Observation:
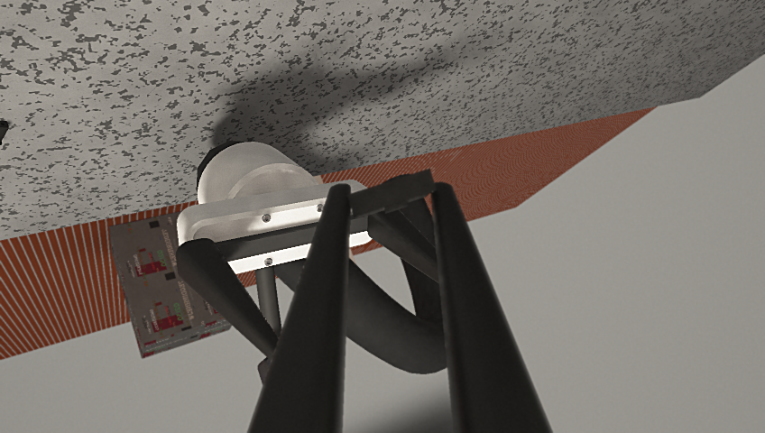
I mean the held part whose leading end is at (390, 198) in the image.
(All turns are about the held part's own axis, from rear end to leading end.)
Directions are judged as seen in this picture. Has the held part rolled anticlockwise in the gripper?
yes
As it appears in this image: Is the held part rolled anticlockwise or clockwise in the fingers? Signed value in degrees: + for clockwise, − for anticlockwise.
-16.9
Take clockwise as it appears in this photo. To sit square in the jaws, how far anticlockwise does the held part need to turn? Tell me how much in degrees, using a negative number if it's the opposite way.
-16.9
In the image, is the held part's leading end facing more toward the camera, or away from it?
away
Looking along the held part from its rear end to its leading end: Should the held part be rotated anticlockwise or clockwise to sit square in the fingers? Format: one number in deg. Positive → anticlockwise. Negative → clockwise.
-16.9
